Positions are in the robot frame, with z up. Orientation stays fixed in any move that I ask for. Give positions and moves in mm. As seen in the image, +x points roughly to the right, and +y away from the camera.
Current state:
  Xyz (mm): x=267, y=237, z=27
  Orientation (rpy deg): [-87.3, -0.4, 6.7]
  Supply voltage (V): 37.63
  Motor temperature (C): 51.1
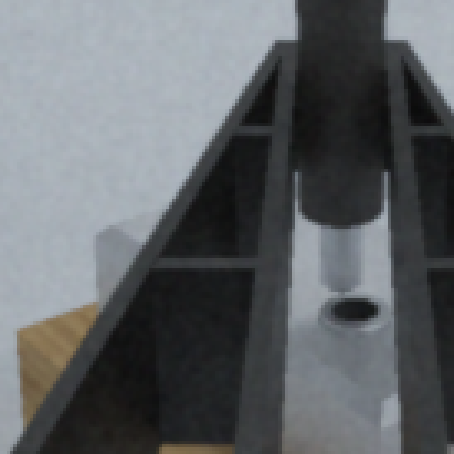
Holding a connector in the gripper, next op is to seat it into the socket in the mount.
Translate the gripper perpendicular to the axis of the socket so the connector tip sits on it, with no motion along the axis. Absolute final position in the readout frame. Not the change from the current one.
x=269, y=234, z=27
